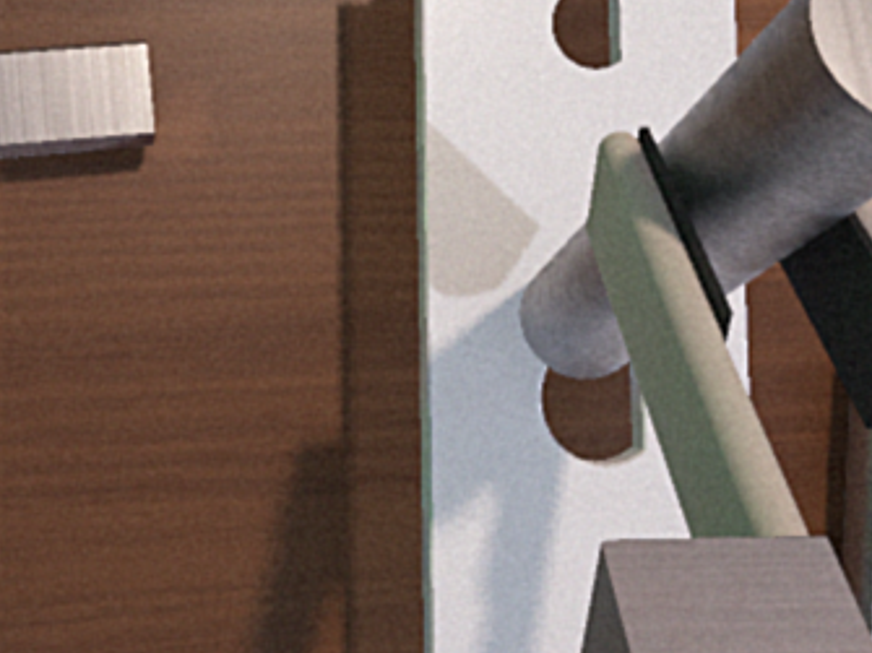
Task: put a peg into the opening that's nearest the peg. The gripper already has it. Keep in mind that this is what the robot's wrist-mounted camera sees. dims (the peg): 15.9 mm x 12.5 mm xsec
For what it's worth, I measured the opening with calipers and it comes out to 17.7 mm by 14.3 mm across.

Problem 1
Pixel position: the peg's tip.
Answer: (579, 318)

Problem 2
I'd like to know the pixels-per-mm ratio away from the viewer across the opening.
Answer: 7.1

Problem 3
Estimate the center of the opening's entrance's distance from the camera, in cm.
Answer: 18.7 cm

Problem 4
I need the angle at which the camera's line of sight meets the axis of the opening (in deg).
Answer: 22°

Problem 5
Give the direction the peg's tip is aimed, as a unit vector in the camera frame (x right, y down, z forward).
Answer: [-0.08, 0.35, 0.94]

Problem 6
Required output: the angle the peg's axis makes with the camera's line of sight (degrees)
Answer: 22°

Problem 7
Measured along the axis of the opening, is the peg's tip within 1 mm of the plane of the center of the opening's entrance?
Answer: no

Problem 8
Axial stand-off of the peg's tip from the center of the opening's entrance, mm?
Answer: 6 mm

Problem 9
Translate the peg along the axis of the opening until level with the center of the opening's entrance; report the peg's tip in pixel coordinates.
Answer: (563, 317)

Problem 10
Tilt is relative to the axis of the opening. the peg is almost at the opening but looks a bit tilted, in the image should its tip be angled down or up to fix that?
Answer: its tip should be angled up.

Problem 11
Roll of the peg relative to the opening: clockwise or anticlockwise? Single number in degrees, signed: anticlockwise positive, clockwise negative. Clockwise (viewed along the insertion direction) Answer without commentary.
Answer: 1

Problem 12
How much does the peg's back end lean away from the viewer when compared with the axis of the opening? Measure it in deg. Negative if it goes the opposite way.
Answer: -6

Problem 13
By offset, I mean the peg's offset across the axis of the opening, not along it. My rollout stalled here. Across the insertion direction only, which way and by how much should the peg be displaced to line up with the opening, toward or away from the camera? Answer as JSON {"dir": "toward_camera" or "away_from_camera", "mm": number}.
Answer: {"dir": "away_from_camera", "mm": 7}
